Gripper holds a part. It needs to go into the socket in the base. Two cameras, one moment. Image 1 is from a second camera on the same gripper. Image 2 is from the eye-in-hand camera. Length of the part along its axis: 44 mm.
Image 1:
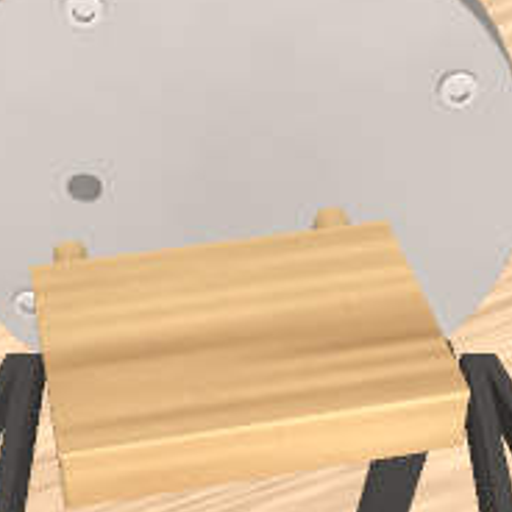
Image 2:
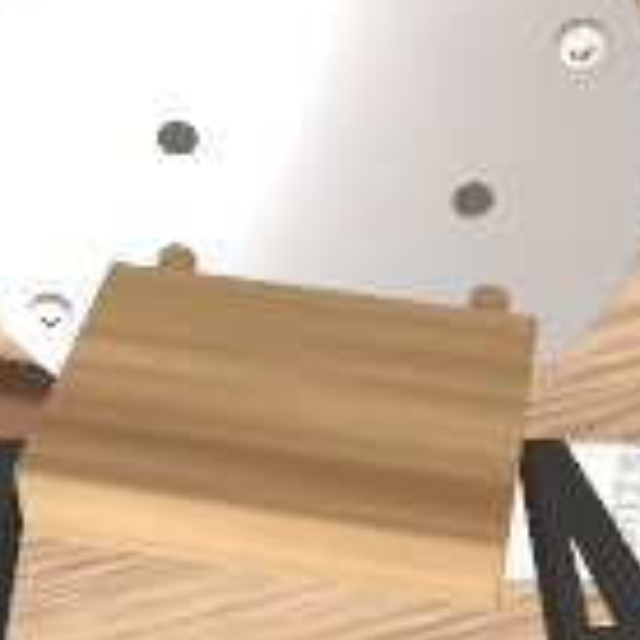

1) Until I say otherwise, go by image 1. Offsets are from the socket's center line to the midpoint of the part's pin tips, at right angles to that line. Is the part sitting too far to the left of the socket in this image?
Yes
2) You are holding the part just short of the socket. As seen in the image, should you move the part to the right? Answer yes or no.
Yes
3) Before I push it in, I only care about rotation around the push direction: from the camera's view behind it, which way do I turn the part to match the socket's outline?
Clockwise
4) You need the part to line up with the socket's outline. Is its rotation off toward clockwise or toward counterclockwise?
It's off toward counterclockwise.
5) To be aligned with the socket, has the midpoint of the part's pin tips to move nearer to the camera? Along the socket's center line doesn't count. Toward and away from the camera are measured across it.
no
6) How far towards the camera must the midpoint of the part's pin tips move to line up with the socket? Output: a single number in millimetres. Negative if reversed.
-6
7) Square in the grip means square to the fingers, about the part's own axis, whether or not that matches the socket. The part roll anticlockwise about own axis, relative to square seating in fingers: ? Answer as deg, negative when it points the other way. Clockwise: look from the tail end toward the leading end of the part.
0
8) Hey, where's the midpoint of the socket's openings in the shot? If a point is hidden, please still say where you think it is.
(206, 211)
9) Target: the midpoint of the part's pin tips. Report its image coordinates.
(201, 233)
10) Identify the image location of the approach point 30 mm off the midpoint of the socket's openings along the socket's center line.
(202, 340)
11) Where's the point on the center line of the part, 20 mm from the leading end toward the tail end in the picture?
(229, 322)
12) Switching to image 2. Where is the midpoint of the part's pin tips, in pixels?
(332, 277)
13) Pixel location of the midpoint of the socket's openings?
(327, 170)
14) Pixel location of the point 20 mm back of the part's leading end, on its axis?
(300, 385)
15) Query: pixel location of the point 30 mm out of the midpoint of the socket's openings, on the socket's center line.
(334, 324)
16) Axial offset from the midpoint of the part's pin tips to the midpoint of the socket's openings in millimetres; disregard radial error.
14 mm
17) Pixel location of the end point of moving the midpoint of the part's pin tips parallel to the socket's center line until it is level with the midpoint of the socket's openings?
(329, 210)
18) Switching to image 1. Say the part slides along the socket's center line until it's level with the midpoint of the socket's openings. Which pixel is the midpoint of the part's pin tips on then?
(202, 179)
